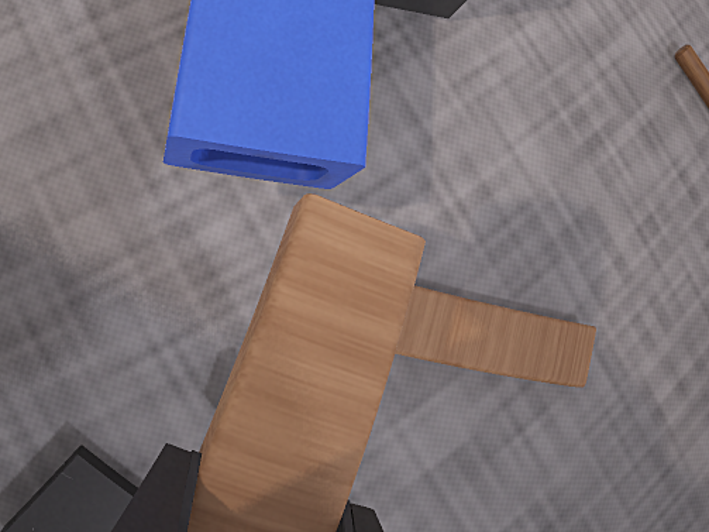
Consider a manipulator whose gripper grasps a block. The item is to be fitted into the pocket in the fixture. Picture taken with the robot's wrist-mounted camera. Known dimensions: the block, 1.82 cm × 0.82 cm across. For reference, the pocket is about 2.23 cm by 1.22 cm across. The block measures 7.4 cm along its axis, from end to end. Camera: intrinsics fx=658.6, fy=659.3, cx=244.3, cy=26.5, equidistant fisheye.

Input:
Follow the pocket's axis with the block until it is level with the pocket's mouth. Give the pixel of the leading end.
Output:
(364, 151)
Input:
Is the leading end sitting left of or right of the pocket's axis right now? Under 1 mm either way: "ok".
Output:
right
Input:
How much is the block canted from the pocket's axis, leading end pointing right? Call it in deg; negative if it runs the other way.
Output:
12
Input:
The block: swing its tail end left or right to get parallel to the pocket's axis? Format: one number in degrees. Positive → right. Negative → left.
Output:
12
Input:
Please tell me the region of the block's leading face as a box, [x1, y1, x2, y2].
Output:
[290, 190, 429, 254]
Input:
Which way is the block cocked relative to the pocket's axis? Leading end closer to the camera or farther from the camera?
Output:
farther
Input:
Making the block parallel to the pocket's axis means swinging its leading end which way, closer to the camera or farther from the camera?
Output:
closer
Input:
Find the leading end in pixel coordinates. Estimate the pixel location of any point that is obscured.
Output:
(359, 224)
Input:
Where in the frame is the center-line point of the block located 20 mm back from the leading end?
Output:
(314, 361)
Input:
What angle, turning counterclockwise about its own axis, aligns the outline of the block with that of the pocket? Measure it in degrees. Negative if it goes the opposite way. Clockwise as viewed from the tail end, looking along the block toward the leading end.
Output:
1
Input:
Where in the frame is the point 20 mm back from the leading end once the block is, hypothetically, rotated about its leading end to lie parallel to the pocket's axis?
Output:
(345, 368)
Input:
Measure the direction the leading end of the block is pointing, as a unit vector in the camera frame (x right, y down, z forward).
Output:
[0.34, -0.74, 0.57]
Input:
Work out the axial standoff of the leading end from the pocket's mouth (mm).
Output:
10.5
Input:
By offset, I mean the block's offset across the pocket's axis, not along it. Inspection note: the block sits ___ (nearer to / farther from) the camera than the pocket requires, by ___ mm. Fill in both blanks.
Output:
Nearer to, 14.7 mm
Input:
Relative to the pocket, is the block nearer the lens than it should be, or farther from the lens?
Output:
Nearer
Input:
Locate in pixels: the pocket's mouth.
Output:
(258, 165)
